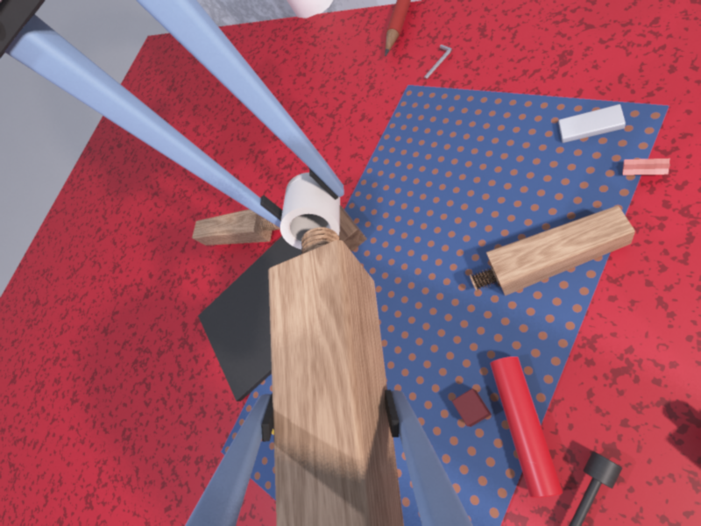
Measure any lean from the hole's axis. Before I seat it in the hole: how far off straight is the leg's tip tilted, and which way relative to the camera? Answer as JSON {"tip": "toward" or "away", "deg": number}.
{"tip": "toward", "deg": 2}
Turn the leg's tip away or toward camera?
away
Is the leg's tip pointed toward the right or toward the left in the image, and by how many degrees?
Toward the left, 6°
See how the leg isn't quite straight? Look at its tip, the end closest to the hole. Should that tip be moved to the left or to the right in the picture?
Right
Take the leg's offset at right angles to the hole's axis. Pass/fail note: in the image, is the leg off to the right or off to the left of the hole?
Off to the right
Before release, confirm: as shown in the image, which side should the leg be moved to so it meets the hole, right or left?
Left
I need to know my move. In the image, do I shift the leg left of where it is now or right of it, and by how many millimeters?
Left of it, 4.6 mm
